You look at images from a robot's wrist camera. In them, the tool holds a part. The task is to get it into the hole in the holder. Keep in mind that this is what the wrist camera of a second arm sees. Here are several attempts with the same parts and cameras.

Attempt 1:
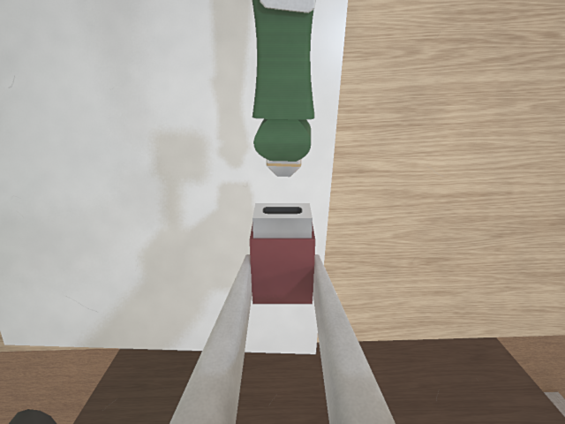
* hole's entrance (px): x=282, y=210

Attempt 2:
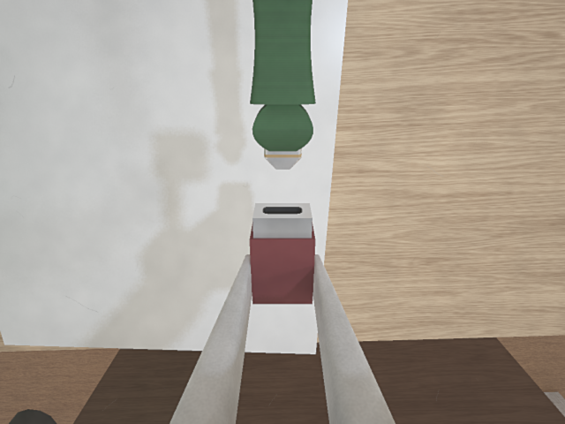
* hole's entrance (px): x=282, y=210

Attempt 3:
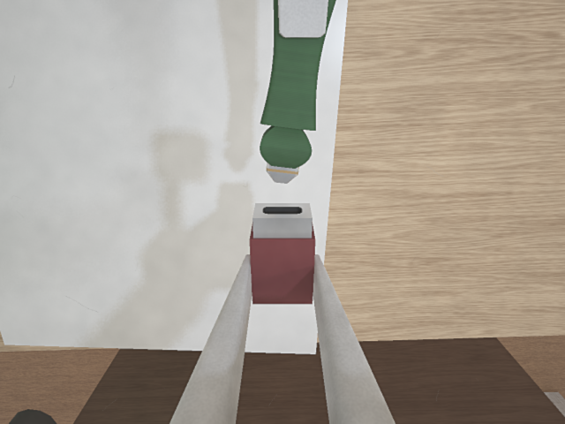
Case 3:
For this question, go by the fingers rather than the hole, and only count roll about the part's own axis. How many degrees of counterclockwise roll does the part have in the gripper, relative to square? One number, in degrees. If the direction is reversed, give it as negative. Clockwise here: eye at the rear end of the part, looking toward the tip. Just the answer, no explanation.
0
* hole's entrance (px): x=282, y=210

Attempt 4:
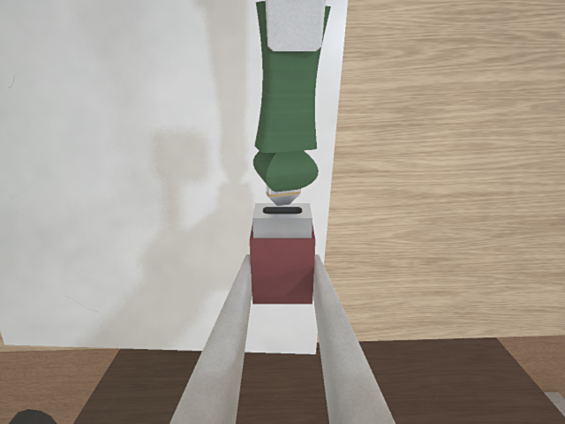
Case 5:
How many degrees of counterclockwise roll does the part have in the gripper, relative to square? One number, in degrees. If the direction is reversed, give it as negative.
21
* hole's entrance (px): x=282, y=210

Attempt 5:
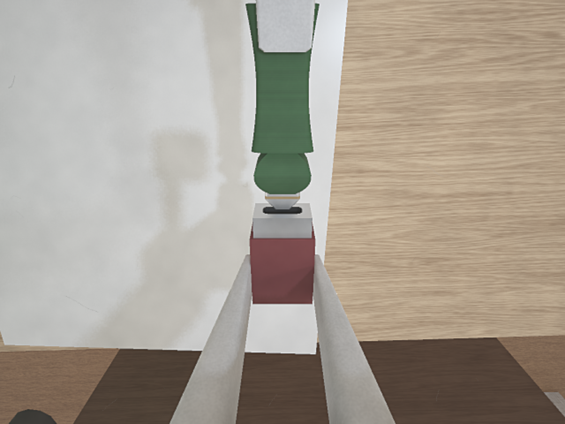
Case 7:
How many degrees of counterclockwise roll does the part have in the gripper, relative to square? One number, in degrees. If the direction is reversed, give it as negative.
0
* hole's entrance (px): x=282, y=210

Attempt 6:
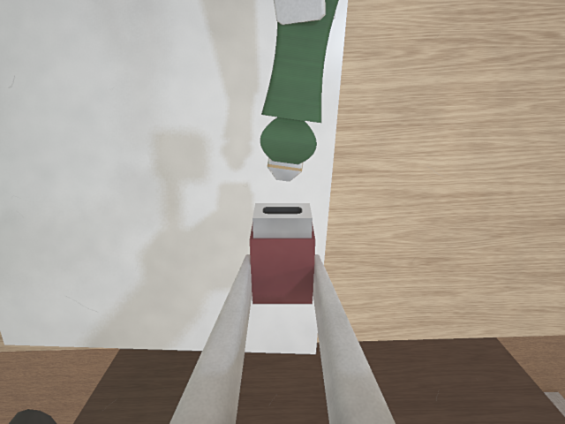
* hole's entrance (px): x=282, y=210

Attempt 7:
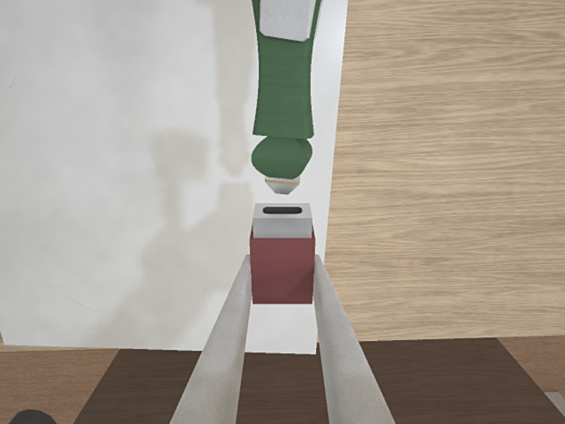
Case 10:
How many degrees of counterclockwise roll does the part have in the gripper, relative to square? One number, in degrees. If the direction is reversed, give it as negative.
0
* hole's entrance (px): x=282, y=210

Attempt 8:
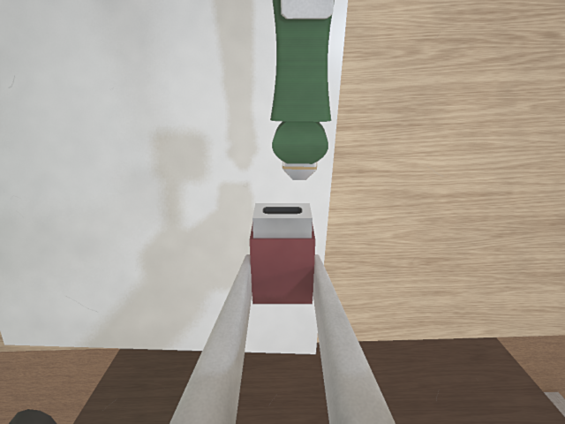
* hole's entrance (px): x=282, y=210
